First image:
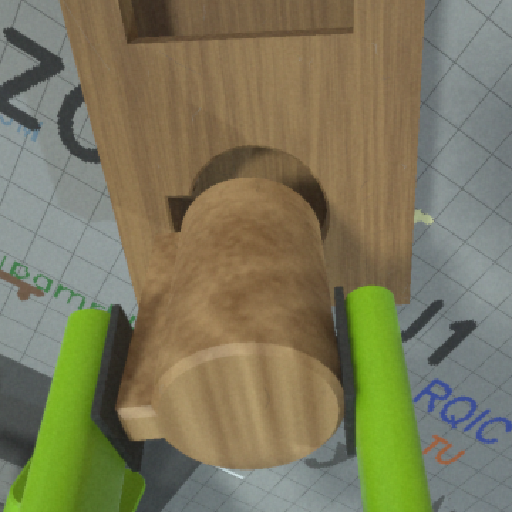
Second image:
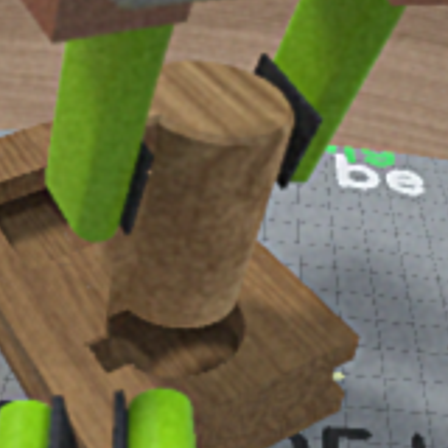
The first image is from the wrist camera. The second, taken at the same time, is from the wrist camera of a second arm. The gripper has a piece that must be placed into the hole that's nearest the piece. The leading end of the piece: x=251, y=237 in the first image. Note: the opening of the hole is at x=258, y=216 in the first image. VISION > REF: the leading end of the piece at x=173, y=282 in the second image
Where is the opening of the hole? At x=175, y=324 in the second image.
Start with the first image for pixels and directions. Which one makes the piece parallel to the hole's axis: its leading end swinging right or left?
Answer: Right
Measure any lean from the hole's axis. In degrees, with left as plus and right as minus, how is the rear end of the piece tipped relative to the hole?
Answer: -8.1°
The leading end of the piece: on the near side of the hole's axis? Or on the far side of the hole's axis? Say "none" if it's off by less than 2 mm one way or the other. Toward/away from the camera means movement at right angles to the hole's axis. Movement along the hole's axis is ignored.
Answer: none
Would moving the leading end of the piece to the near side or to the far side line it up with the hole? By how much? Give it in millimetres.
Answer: Far side, 0.7 mm
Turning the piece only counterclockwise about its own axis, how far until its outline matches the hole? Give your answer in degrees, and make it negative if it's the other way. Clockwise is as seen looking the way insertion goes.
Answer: -1.4
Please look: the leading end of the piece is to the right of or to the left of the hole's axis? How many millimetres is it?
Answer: Left, 0.2 mm
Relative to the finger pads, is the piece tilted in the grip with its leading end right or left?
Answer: Left
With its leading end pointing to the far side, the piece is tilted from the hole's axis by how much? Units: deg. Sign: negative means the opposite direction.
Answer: -5.2
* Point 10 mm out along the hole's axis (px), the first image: x=253, y=235
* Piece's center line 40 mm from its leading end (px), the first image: x=250, y=381
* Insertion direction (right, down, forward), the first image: [0.04, -0.56, 0.83]
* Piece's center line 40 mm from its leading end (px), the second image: x=208, y=128
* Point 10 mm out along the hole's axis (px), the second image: x=175, y=291
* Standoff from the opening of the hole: 12.1 mm
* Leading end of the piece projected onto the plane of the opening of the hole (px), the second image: x=173, y=322
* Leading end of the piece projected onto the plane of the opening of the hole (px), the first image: x=258, y=212
